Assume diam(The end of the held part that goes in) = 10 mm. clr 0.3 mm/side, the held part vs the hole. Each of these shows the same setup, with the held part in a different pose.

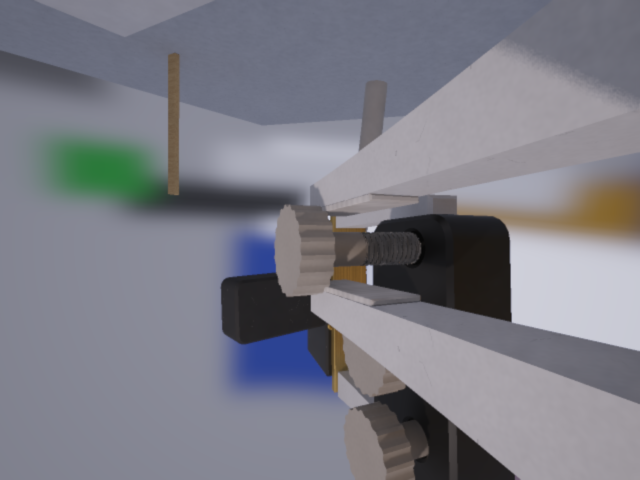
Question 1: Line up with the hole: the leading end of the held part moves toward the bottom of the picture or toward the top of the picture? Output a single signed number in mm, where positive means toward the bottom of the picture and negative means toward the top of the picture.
0.0
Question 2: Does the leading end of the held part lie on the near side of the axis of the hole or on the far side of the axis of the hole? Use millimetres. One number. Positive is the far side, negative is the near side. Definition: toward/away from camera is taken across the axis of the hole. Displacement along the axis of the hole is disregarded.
0.0

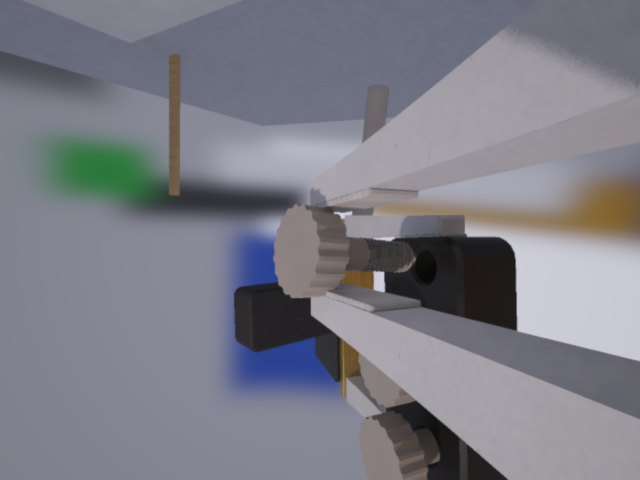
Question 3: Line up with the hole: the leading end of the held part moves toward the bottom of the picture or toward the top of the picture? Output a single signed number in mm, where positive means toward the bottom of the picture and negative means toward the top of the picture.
+3.5
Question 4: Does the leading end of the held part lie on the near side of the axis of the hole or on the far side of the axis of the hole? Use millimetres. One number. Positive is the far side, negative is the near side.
+0.6

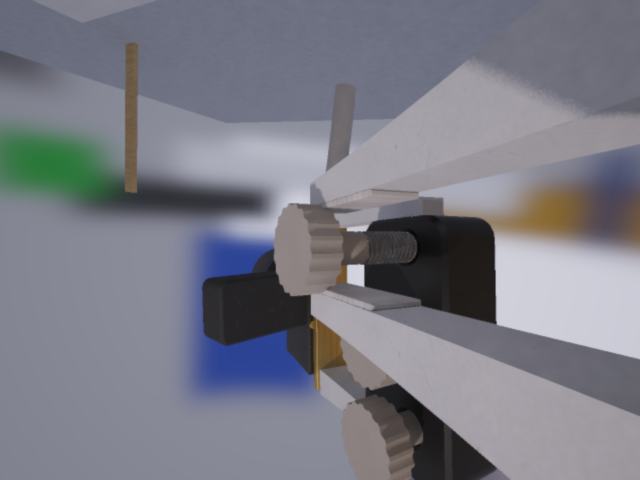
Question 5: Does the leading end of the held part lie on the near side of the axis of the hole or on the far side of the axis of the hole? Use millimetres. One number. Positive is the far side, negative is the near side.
-1.9

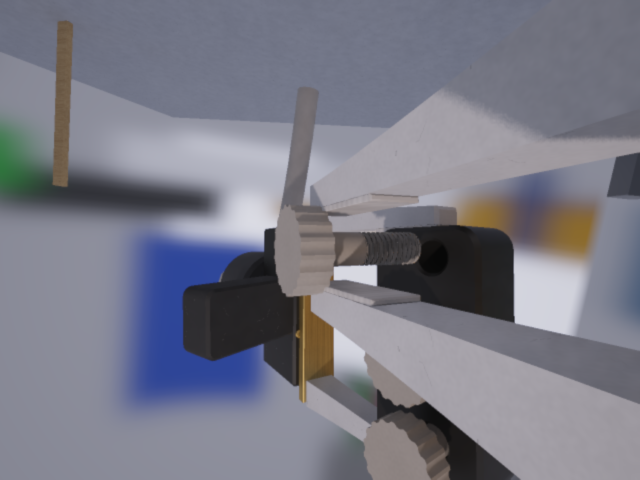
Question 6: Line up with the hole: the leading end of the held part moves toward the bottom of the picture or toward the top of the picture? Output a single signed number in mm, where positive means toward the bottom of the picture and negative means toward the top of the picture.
+2.9
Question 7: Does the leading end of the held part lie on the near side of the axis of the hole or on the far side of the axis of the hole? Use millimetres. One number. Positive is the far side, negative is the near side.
+1.6

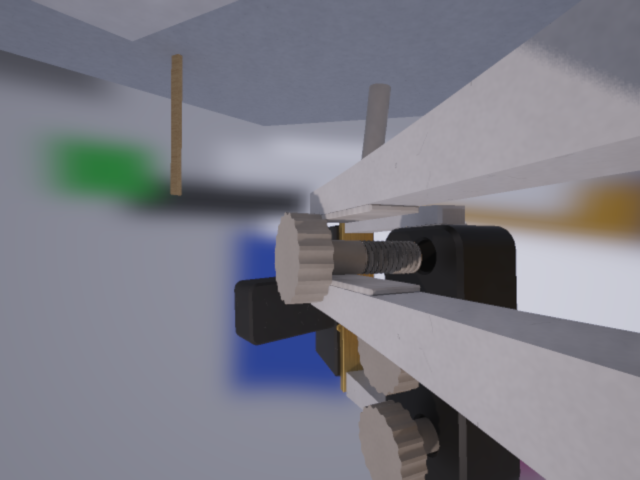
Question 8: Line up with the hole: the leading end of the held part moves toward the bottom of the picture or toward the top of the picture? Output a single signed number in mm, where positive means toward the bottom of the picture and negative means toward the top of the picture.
-0.3
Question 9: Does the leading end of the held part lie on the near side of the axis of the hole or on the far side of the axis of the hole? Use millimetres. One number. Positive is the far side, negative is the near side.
-4.4

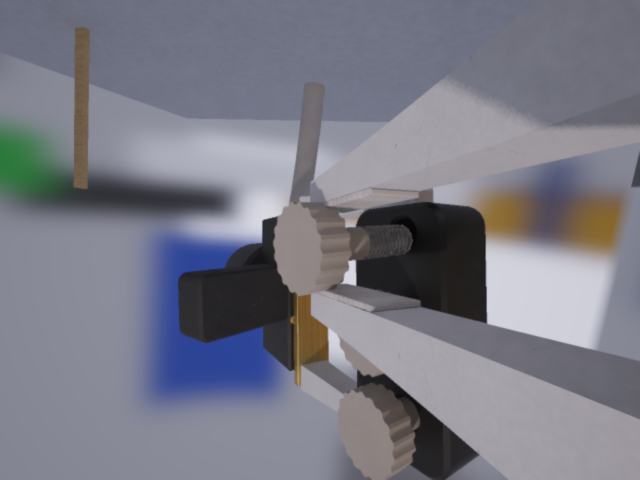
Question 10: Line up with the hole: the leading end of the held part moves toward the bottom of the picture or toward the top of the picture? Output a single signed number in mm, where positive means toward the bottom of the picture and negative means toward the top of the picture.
-1.7
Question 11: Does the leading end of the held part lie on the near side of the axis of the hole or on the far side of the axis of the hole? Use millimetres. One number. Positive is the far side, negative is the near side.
-0.1
